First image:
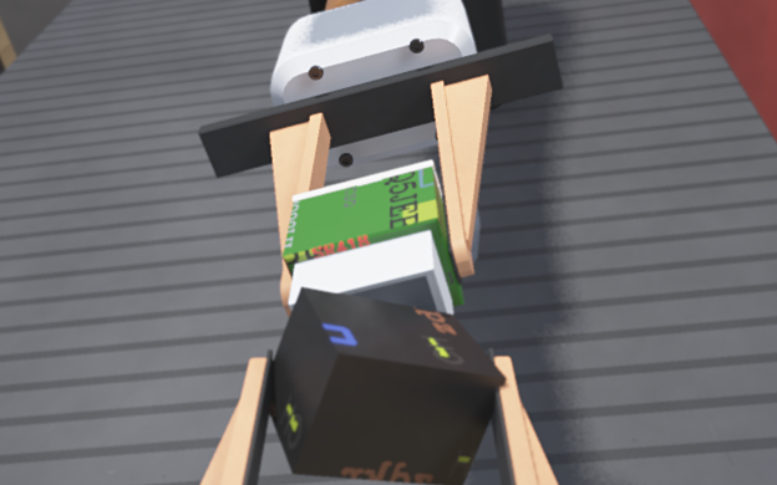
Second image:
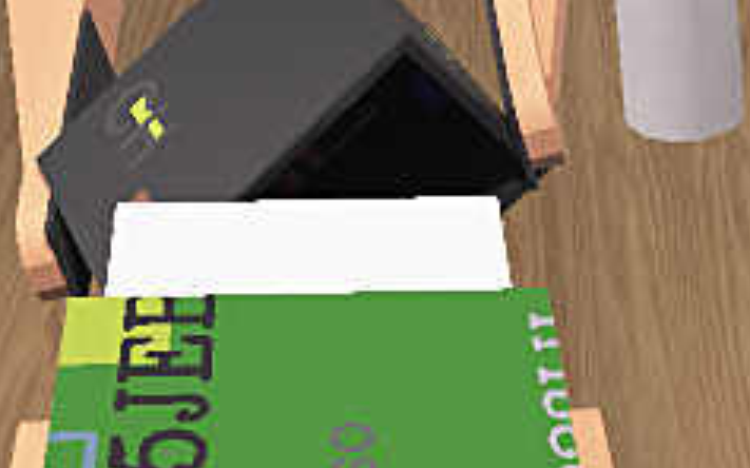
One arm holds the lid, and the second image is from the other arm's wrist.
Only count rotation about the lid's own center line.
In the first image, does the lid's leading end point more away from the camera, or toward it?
Away

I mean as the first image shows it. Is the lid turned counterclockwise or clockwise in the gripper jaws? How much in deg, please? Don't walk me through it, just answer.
21.1 degrees clockwise

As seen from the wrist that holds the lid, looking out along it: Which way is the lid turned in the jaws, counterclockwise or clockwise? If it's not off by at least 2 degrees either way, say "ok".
Clockwise

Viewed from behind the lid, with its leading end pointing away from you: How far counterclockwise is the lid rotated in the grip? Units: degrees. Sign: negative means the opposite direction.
-21.1
